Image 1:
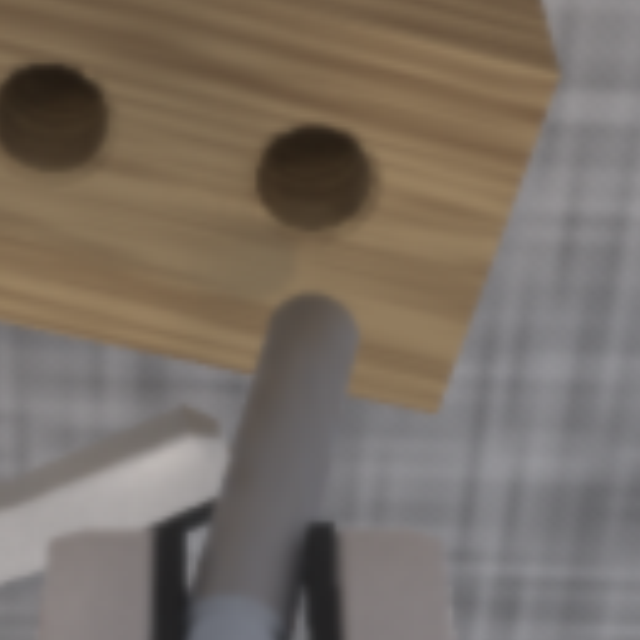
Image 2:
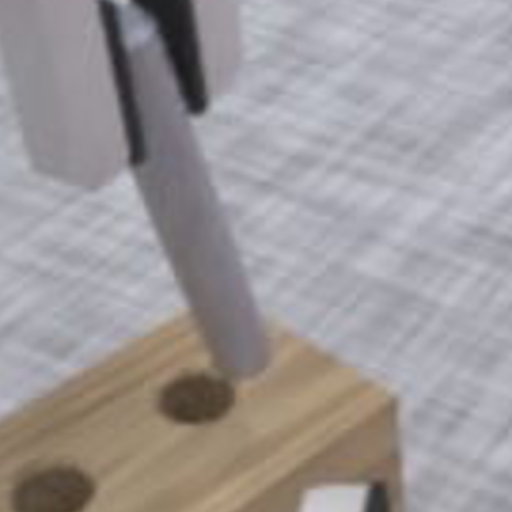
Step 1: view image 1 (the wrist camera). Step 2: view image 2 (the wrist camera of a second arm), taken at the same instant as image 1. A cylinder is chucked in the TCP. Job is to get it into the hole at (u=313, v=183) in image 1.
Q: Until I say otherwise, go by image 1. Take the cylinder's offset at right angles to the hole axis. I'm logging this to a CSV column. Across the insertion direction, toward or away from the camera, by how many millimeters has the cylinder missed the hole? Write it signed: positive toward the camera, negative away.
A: -8

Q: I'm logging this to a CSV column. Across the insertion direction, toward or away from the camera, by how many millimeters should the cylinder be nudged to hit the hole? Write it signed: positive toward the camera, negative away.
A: 8

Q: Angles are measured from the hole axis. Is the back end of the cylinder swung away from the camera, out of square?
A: No

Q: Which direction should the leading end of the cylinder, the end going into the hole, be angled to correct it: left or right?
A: left

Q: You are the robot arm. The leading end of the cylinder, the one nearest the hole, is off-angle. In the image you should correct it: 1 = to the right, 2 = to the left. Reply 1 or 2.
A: 2
